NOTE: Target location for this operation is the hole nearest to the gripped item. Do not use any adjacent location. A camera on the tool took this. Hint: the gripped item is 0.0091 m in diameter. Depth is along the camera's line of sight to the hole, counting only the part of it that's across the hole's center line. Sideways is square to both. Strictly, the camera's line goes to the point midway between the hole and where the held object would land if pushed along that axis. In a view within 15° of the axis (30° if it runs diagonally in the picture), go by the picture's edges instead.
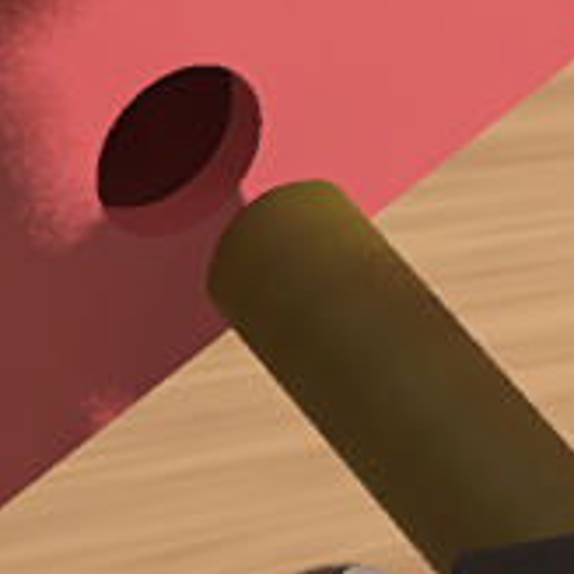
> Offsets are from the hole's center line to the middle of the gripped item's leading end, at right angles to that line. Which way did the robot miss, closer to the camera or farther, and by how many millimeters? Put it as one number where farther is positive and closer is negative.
+5 mm

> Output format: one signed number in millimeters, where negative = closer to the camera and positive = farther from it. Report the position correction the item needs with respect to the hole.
-5

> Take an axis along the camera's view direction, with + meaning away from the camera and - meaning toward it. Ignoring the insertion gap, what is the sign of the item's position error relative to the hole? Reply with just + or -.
+

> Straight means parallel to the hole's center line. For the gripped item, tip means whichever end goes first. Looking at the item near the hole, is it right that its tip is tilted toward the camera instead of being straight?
Yes

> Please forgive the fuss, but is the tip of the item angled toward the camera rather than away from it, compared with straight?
Yes

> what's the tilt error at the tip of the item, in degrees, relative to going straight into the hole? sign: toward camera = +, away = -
+7°
